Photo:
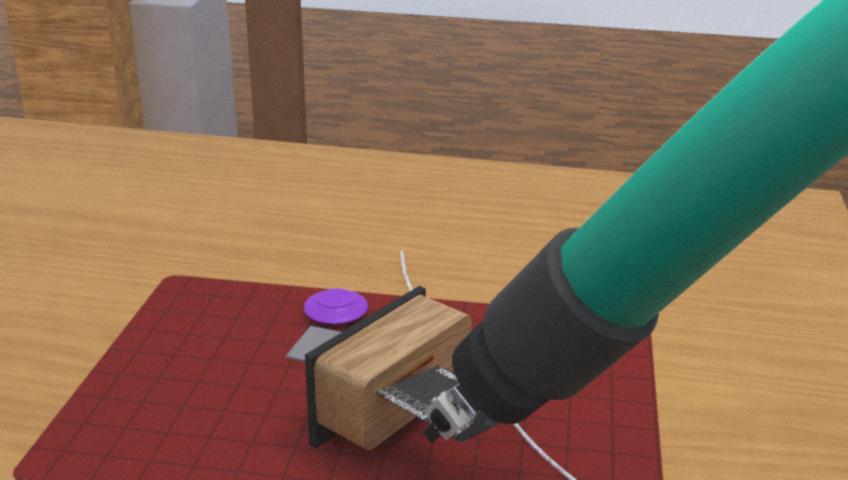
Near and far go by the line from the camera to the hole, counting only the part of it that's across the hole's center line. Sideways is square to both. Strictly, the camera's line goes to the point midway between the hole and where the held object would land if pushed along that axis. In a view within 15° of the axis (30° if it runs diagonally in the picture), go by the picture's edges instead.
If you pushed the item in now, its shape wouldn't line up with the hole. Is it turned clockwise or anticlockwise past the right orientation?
It's turned clockwise past it.
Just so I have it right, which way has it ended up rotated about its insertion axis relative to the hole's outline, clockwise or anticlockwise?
Clockwise
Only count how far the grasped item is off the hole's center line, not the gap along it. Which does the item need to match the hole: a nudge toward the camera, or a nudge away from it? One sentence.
It needs a nudge away from the camera.
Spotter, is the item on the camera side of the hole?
Yes
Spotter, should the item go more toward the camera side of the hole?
No
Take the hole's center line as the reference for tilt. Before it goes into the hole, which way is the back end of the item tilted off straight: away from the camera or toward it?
The back end is tilted 14° toward the camera.
